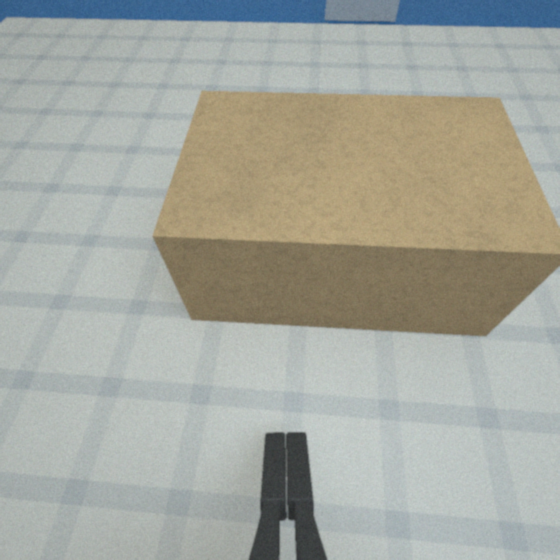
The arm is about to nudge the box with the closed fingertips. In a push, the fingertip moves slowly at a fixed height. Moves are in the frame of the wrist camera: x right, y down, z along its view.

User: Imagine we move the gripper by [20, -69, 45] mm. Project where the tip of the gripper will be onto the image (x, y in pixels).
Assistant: [321, 274]

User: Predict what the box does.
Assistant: It slides along with almost no turn.
